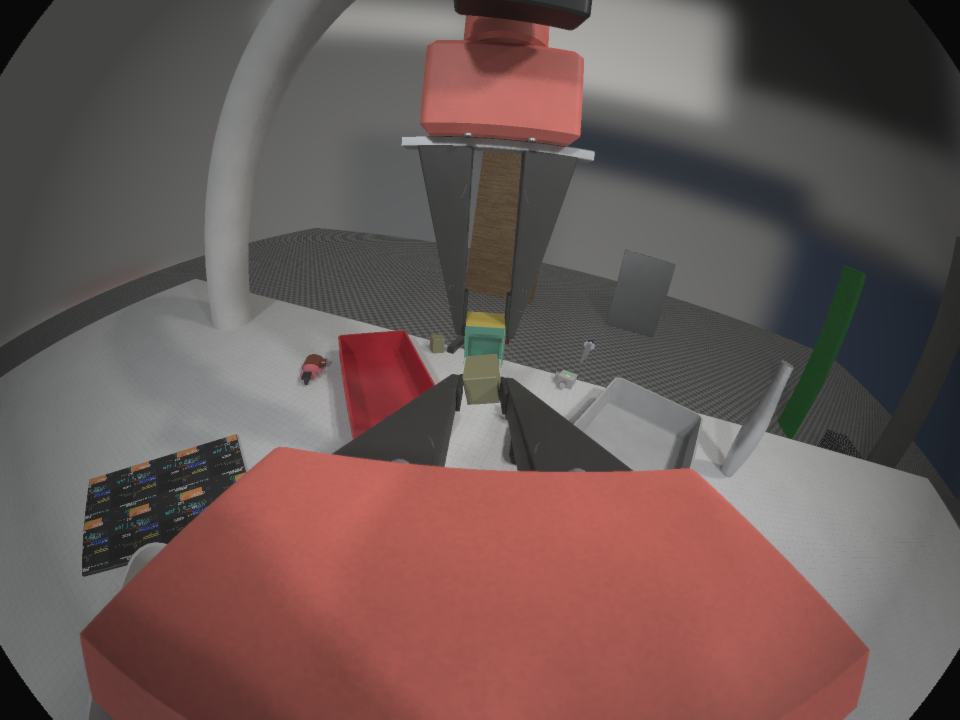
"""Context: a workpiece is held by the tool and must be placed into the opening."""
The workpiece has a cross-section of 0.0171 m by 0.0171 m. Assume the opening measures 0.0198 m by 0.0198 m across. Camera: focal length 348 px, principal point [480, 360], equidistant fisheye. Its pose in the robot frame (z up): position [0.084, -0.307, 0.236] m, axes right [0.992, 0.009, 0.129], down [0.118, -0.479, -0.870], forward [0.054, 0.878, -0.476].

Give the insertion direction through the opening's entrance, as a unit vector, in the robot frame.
[0.00, 0.99, 0.14]
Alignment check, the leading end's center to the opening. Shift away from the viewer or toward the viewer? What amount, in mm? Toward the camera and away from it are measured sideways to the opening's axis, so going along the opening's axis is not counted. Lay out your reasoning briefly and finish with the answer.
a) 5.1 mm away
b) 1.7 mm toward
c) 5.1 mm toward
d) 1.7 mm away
Leading end at [483, 367], opening at [484, 351]
Gap along the axis ≈ 18.4 mm
Pushed straight in, it lands at [484, 348]
Its miss has a component of 2.3 px toward the viewer
Scale that way ≈ 1.35 px/mm
Offset = 2.3 / 1.35 = 1.7 mm
Answer: d
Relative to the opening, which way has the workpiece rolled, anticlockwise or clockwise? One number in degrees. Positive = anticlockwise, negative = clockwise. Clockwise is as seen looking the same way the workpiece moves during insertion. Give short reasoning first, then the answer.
Across its leading end, its midline runs from [468, 368] to [498, 366]
Matched to the opening, that would run from [468, 366] to [498, 368]
So it's rolled about 12° anticlockwise
Answer: 12
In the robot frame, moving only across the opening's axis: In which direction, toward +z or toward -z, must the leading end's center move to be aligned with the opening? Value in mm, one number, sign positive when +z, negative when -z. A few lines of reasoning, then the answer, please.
Move to the right ≈ -0.2 mm, along [0.99, -0.01, 0.10]
Move away from the viewer ≈ 1.7 mm, along [0.10, 0.14, -0.98]
z: -0.2 × 0.1 + 1.7 × -0.98 = -1.7 mm
Answer: -1.7
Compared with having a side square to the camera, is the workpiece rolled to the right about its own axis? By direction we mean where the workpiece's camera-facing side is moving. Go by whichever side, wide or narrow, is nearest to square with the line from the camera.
no
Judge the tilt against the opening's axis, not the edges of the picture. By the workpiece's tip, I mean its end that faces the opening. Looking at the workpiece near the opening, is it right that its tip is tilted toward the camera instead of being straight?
No
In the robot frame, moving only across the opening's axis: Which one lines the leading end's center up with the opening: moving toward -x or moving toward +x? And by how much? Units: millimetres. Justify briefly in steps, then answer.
Move to the right ≈ -0.2 mm, along [0.99, -0.01, 0.10]
Move away from the viewer ≈ 1.7 mm, along [0.10, 0.14, -0.98]
x: -0.2 × 0.99 + 1.7 × 0.1 = 0.0 mm
Answer: 0.0 mm
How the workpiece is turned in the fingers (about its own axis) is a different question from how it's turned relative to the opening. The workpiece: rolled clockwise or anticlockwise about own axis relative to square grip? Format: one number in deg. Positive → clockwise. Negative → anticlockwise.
-12
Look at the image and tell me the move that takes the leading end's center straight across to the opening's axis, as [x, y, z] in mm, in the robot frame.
[0.0, 0.2, -1.7]
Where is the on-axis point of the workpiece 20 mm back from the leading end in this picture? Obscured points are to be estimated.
[481, 389]
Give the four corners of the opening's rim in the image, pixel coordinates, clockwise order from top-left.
[468, 336], [501, 338], [498, 365], [467, 363]
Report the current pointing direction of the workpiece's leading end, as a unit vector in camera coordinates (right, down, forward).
[0.07, -0.55, 0.83]
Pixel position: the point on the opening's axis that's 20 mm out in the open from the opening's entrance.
[483, 371]
